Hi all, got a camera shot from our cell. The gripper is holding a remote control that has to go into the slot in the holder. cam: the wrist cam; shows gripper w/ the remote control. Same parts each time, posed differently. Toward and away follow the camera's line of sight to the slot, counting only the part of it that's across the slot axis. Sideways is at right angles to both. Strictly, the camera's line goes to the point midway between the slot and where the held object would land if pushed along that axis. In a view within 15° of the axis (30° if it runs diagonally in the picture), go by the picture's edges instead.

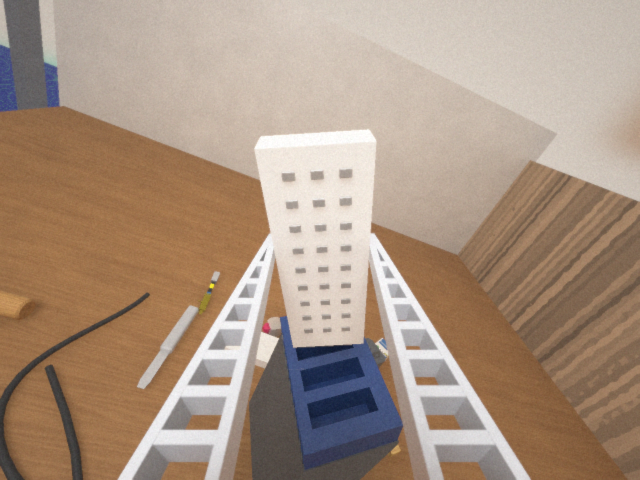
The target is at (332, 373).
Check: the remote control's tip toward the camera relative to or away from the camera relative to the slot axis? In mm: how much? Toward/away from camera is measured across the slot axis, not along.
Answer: Toward, 4.5 mm
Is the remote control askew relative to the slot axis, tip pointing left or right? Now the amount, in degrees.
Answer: Right, 3.1°
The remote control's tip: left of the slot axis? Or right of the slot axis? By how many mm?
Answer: Left, 4.2 mm
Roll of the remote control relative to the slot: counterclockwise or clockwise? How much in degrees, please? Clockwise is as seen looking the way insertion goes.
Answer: Clockwise, 12.9°
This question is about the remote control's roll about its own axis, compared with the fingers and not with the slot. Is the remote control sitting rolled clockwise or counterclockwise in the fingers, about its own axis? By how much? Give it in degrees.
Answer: Counterclockwise, 1.4°
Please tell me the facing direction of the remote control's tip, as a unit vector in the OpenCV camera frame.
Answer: [0.06, 0.80, 0.59]

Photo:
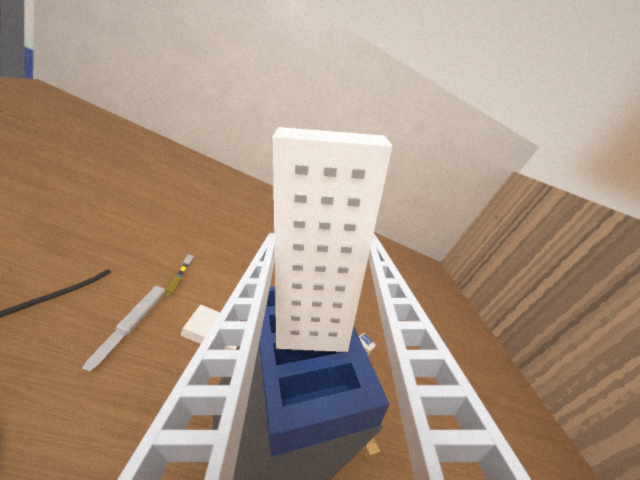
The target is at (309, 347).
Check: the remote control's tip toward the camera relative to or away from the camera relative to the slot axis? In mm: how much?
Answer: Toward, 3.9 mm
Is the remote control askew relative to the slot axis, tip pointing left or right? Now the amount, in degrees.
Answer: 0.0°
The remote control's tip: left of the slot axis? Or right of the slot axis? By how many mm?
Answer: Right, 1.2 mm
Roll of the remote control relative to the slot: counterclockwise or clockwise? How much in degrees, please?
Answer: Clockwise, 15.3°
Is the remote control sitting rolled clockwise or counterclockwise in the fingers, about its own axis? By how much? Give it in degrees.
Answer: Counterclockwise, 0.1°
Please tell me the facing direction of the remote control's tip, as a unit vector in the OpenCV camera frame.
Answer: [-0.08, 0.83, 0.55]

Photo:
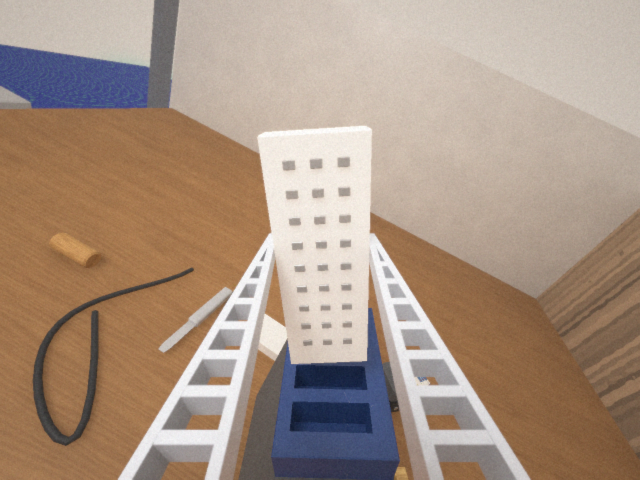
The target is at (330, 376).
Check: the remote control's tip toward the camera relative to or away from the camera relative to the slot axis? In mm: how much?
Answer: Toward, 3.4 mm
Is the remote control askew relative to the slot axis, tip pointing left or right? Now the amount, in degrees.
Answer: Right, 3.8°
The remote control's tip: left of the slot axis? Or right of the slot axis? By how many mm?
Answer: Left, 1.6 mm
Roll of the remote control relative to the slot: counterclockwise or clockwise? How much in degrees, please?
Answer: Counterclockwise, 1.3°
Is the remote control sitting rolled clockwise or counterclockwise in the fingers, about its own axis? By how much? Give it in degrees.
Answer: Clockwise, 0.2°
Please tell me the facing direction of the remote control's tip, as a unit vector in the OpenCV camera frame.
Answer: [0.06, 0.90, 0.44]

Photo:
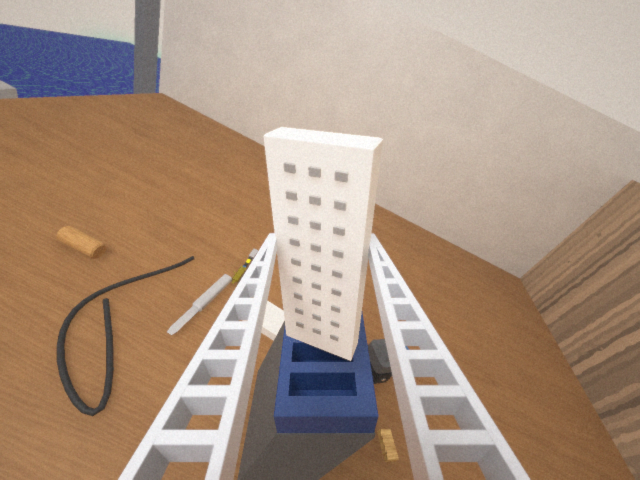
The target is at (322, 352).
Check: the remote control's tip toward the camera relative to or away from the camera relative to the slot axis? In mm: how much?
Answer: Toward, 17.9 mm
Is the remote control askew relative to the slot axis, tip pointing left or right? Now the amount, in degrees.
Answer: Right, 0.1°
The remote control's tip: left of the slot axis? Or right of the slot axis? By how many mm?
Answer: Left, 0.6 mm
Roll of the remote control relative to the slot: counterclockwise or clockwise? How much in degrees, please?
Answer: Clockwise, 23.9°
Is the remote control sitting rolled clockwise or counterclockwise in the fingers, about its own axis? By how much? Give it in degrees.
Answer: Clockwise, 23.9°
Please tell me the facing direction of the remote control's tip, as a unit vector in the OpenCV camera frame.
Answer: [0.00, 0.82, 0.57]

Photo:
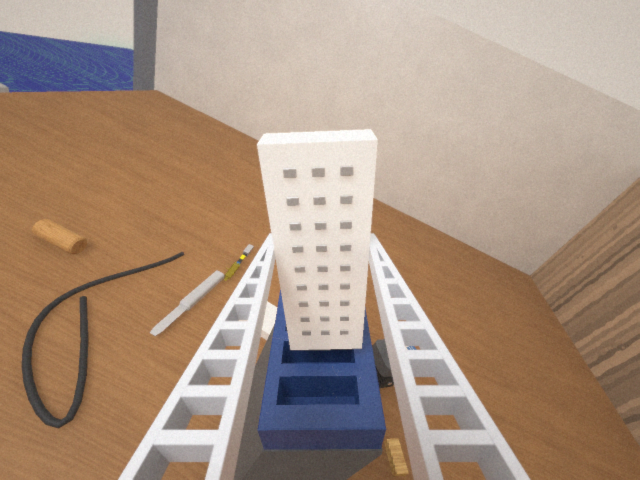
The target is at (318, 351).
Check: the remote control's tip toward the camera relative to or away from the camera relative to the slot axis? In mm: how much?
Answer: Toward, 0.2 mm
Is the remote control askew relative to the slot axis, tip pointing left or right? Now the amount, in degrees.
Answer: Right, 1.3°
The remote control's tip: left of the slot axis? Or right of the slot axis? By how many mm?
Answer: Right, 5.1 mm
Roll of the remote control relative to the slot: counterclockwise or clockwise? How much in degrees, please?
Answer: 0.0°
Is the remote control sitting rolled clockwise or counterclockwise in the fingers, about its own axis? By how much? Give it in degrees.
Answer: 0.0°
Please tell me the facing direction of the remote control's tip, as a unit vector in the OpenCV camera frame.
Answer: [0.04, 0.83, 0.56]

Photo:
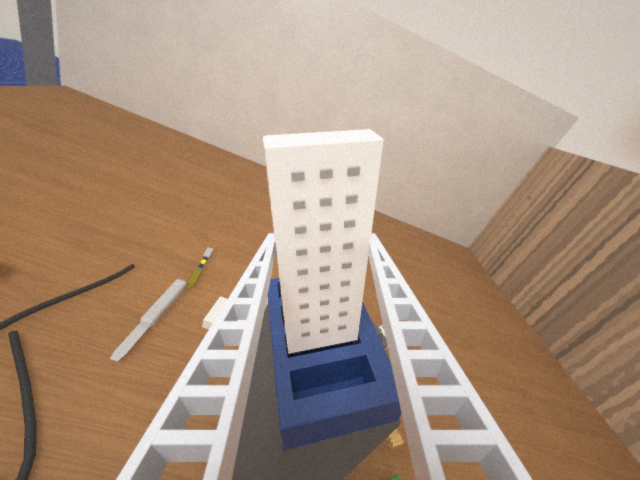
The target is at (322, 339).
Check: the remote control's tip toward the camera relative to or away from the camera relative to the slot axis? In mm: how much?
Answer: Away, 0.3 mm
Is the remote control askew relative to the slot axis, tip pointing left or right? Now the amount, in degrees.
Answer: 0.0°
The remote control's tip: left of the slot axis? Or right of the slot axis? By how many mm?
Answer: Left, 0.7 mm
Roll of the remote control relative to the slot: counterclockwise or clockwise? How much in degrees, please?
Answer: 0.0°
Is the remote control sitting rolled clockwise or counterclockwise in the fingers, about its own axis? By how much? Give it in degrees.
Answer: Counterclockwise, 12.6°
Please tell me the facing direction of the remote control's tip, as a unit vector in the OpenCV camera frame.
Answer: [0.00, 0.81, 0.59]

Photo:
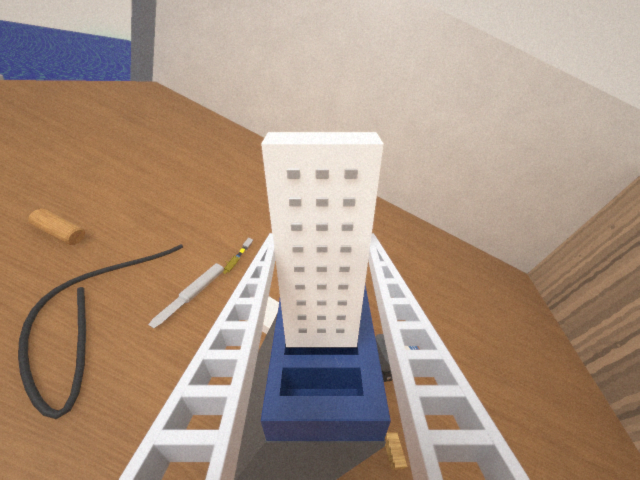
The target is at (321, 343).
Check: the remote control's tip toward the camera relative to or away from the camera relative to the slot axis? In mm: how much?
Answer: 0.0 mm
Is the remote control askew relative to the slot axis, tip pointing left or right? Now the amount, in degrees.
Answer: 0.0°
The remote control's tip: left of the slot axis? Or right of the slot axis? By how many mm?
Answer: 0.0 mm
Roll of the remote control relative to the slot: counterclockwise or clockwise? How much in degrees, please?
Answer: 0.0°
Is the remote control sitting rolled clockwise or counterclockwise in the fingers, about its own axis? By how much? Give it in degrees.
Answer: 0.0°
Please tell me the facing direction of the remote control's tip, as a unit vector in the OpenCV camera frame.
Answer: [0.00, 0.81, 0.59]

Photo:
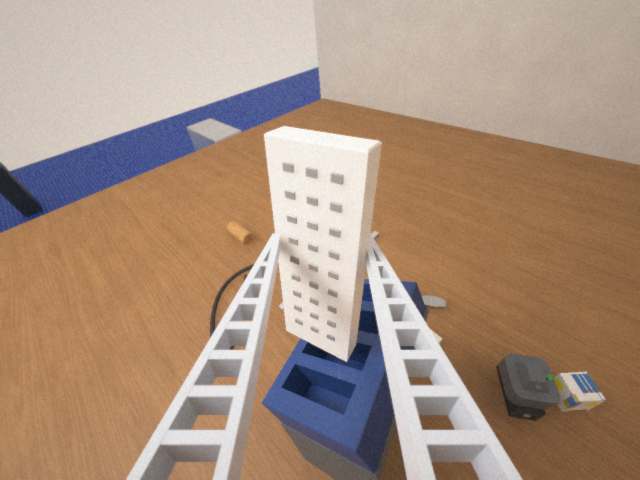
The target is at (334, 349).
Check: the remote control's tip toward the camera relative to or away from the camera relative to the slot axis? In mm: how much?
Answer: Away, 5.6 mm
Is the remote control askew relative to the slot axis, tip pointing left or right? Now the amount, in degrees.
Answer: Left, 20.0°
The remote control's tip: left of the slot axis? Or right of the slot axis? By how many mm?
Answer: Left, 3.6 mm
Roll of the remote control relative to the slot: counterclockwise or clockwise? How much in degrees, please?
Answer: Counterclockwise, 0.4°
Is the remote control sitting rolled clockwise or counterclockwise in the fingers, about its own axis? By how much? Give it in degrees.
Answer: Clockwise, 30.0°
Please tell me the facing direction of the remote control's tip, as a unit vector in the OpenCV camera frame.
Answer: [0.00, 0.81, 0.59]
